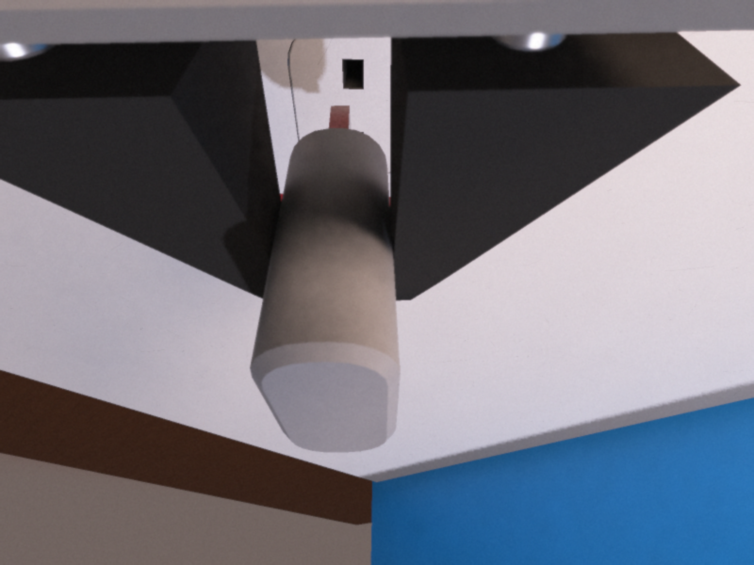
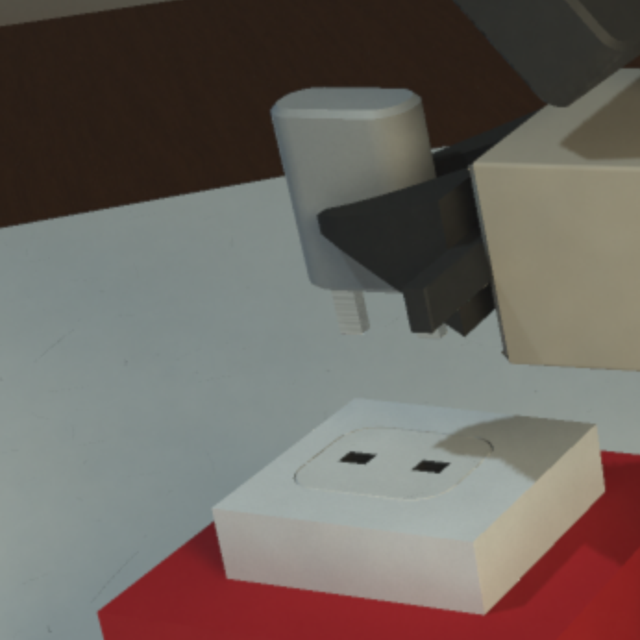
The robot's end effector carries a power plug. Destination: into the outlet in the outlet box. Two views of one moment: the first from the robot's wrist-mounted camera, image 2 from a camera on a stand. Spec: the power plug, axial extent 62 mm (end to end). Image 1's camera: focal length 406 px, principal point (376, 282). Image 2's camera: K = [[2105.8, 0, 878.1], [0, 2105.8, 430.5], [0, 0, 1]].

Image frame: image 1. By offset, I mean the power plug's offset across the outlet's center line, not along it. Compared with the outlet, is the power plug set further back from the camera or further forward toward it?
Further forward
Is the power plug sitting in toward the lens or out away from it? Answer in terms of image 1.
in
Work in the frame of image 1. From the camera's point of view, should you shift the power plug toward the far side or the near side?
The far side
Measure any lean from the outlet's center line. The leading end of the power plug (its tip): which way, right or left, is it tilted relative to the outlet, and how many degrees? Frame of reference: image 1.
Left, 2°
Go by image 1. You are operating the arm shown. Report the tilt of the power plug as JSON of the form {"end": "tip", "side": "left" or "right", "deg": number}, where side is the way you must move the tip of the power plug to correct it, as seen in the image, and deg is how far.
{"end": "tip", "side": "right", "deg": 2}
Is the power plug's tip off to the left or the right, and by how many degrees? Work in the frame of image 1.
The left, 2°
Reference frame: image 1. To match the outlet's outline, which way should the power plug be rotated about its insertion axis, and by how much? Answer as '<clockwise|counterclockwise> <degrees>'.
clockwise 2
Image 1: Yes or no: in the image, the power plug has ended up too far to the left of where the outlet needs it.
Yes
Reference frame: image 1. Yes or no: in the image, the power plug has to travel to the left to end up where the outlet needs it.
No
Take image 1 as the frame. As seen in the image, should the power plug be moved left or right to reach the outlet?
Right
